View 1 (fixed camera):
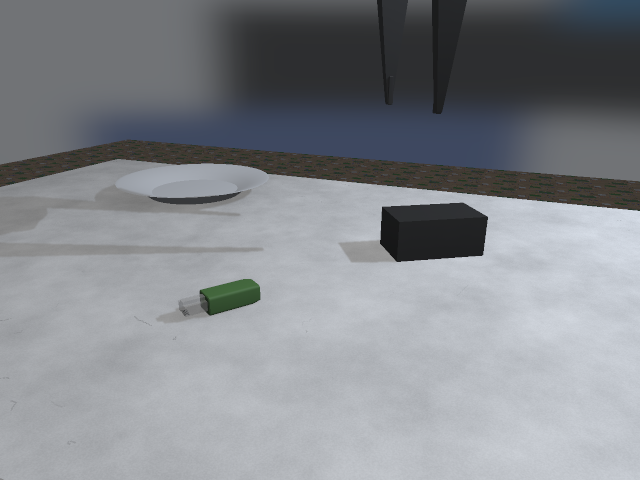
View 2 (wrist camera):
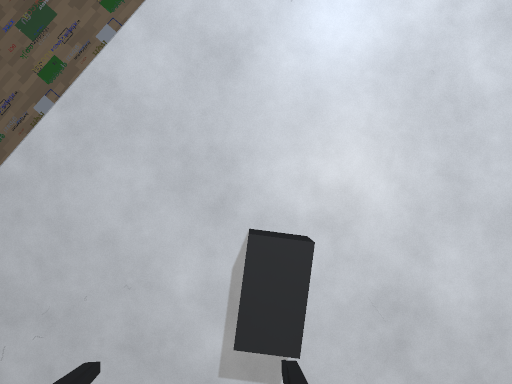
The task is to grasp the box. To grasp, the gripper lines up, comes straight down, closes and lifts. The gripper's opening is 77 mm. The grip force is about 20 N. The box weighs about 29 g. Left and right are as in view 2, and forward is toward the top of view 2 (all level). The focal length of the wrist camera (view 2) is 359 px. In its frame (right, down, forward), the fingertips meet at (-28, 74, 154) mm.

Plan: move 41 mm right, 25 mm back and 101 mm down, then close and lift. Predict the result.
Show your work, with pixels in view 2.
Open fingertips: (219, 332) and (328, 331)
Their height above the table: 15 mm
Way in: clear.
The fingers overlap it by 19 mm from their tips.
Width at the pads: 43 mm
Once gripped, the pads press on it about 5° from head-on.
Weight: about 29 g
Center of mass: (272, 289), 31 mm horizontally from the middle of where it's gripped
The pads can hold that.
Answer: It's held firmly, and lifts cleanly.

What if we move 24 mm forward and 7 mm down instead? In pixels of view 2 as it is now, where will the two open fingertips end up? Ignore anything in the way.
(107, 304) and (280, 302)

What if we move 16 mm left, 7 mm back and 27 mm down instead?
(91, 354) and (244, 353)

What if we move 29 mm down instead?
(125, 339) and (277, 337)
